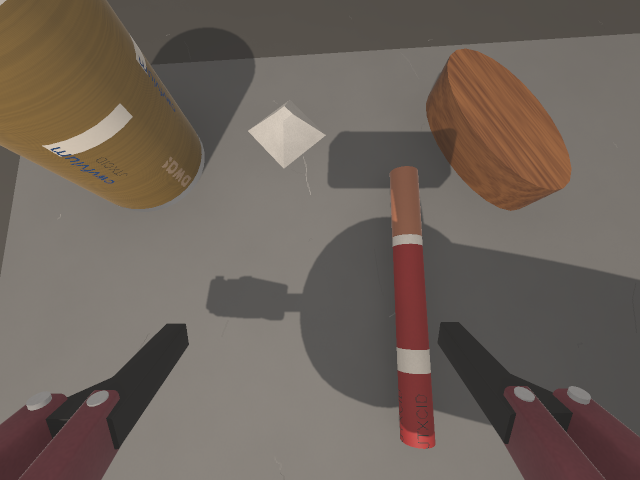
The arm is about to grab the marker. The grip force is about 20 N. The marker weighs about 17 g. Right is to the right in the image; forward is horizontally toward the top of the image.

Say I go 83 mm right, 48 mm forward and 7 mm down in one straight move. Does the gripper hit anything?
No
